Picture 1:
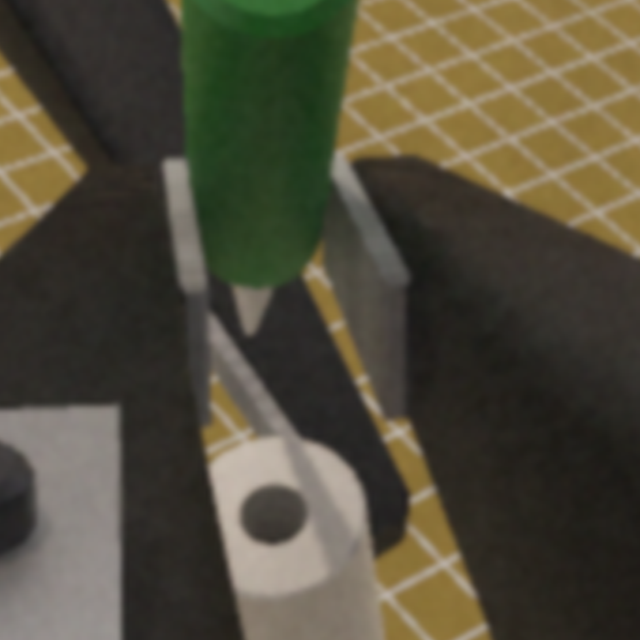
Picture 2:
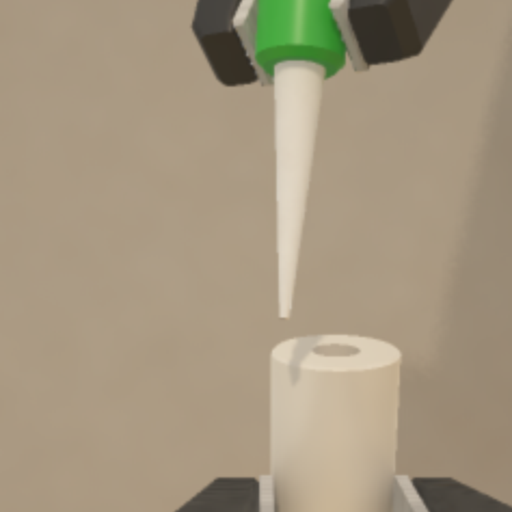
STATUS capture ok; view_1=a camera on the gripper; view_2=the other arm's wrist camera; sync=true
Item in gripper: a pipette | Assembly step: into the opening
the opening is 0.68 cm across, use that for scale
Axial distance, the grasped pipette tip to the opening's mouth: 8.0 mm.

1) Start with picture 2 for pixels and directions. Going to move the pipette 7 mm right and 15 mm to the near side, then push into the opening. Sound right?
No. That move goes the wrong way. Swing the pipette's tail end 3° left and 20° to the near side, pivoting on its tip. Shift the pipette 7 mm right and 15 mm to the far side. Then slide it straight in.
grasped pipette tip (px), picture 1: (250, 328)
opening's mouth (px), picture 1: (273, 514)
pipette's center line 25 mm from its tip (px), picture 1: (254, 249)
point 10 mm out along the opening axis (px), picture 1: (261, 461)
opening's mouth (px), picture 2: (336, 350)
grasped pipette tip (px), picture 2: (284, 318)
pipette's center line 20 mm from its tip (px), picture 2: (294, 154)
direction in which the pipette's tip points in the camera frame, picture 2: [-0.06, 1.00, 0.05]
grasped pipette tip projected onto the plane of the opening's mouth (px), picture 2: (284, 381)
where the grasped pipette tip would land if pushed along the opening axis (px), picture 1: (259, 372)
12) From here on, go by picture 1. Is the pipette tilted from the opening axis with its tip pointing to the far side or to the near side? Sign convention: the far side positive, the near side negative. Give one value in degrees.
20
